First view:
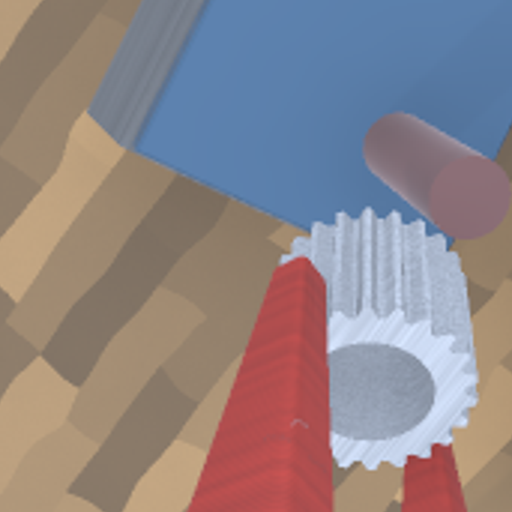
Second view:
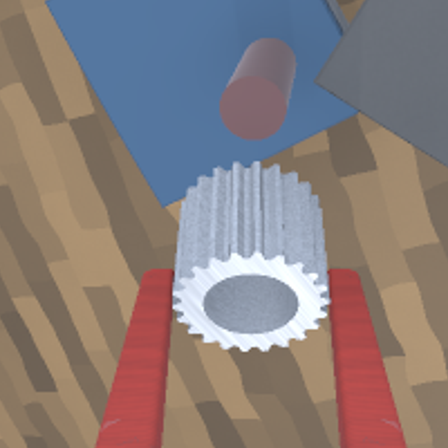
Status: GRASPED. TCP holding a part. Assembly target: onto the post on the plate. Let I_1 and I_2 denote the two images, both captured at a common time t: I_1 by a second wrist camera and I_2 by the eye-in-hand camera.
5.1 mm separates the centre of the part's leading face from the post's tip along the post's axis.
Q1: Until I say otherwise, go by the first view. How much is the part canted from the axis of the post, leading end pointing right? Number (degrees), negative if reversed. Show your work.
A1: Leading end at [370, 289]
20 mm back along its center line: [369, 376]
If it were straight, that would be at [409, 337]
The difference has a component of 36.9 px left
At about 7.68 px/mm, that's 36.9 / 7.68 = 4.8 mm
Its tail end leans asin(4.8 / 20) = 14° that way, so its leading end points right
Final answer: +14
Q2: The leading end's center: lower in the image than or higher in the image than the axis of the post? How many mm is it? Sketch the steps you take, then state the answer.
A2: Leading end at [370, 289], post at [470, 198]
Gap along the axis ≈ 5.1 mm
Pushed straight on, it lands at [361, 278]
Its miss has a component of 72.5 px toward the bottom of the picture
Scale that way ≈ 6.42 px/mm
Offset = 72.5 / 6.42 = 11.3 mm
Final answer: Lower, 11.3 mm
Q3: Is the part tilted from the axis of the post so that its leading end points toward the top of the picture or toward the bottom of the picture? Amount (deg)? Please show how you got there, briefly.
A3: Leading end at [370, 289]
20 mm back along its center line: [369, 376]
If it were straight, that would be at [409, 337]
The difference has a component of 39.0 px toward the bottom of the picture
At about 7.14 px/mm, that's 39.0 / 7.14 = 5.5 mm
Its tail end leans asin(5.5 / 20) = 16° that way, so its leading end points toward the top of the picture
Final answer: Up, 16°
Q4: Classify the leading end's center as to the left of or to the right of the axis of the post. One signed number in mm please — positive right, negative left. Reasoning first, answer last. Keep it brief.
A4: Leading end at [370, 289], post at [470, 198]
Gap along the axis ≈ 5.1 mm
Pushed straight on, it lands at [361, 278]
Its miss has a component of 108.7 px left
Scale that way ≈ 6.52 px/mm
Offset = 108.7 / 6.52 = 16.7 mm
Final answer: -16.7
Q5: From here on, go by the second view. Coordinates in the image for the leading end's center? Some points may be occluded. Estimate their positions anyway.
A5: [250, 214]
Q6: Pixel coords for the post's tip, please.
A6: [252, 108]
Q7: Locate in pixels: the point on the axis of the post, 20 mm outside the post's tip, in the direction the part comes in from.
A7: [241, 139]
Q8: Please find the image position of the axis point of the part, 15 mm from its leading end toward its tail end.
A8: [250, 270]
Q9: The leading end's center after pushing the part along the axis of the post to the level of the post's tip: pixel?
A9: [253, 204]
